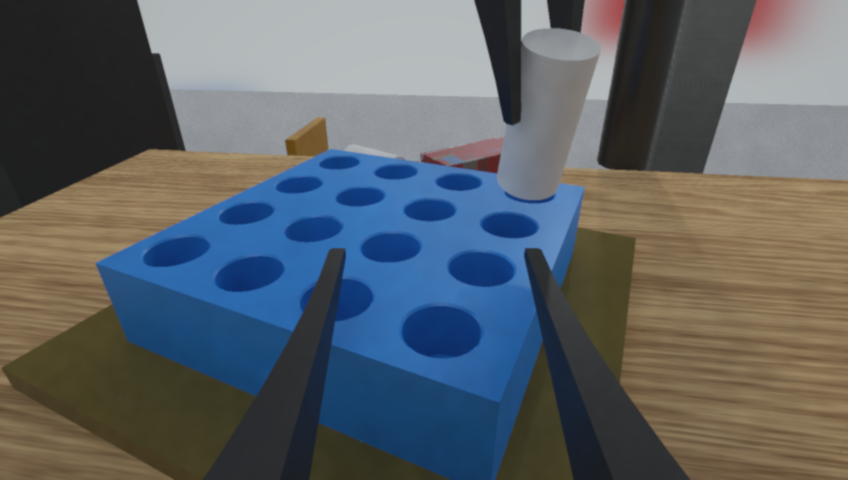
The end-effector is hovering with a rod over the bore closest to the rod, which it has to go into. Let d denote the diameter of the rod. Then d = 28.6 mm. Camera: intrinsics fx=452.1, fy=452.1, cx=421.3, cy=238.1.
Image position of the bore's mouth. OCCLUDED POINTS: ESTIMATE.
x=509, y=224
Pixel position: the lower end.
x=527, y=180
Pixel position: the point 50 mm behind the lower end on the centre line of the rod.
x=552, y=78
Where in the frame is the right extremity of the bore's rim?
x=537, y=226
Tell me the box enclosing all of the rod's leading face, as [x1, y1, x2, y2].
[497, 162, 558, 200]
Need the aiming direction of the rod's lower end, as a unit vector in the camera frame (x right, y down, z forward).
[-0.03, 0.70, 0.72]
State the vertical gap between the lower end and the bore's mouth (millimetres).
30.3 mm
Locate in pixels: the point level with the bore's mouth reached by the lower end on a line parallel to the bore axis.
x=521, y=236
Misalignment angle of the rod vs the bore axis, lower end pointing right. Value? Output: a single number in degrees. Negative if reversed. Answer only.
-6
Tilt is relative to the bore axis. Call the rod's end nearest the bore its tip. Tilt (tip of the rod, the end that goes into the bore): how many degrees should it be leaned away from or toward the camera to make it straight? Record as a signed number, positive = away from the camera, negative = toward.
-16°
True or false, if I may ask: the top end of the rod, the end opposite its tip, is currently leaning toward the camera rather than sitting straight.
True
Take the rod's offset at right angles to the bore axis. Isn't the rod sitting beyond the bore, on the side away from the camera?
No
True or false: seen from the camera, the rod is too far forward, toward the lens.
True
